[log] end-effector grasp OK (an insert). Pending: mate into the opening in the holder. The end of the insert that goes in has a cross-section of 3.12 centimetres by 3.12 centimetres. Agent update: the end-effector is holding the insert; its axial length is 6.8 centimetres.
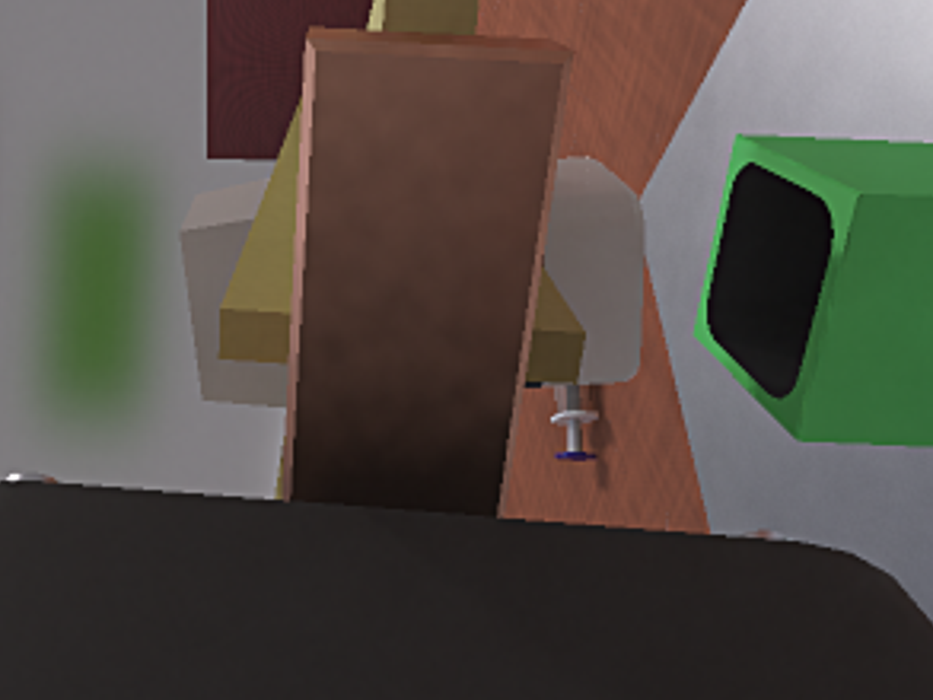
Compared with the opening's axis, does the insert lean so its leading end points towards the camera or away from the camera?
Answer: Towards
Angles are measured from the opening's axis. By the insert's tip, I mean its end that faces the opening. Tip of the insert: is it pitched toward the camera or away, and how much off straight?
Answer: Toward, 4.3°
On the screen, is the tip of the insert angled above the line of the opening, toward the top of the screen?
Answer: Yes
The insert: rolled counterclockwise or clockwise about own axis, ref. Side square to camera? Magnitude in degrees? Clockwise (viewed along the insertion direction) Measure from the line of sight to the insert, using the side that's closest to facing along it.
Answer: Clockwise, 21.1 deg
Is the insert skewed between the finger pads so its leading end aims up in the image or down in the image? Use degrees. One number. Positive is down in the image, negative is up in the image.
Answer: -7.9
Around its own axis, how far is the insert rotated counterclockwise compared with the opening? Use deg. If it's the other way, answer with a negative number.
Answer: 0.0
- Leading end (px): [613, 264]
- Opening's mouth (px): [762, 276]
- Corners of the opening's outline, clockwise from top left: [738, 154], [842, 207], [789, 414], [700, 327]
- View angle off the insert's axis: 74.7 deg
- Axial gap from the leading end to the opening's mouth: 22.8 mm
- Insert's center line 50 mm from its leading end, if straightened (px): [305, 250]
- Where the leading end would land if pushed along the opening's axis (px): [754, 270]
